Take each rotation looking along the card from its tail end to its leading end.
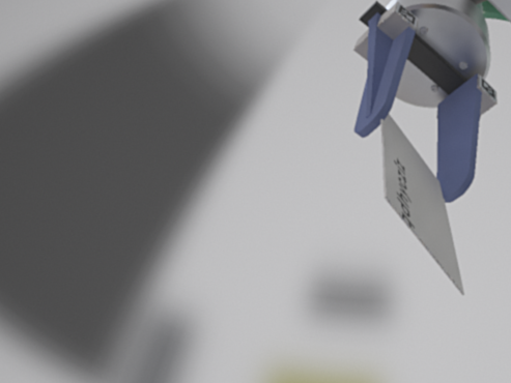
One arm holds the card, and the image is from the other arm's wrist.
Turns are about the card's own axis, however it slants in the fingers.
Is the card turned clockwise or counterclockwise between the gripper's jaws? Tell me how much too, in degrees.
14° counterclockwise

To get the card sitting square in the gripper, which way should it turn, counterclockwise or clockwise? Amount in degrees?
14° clockwise
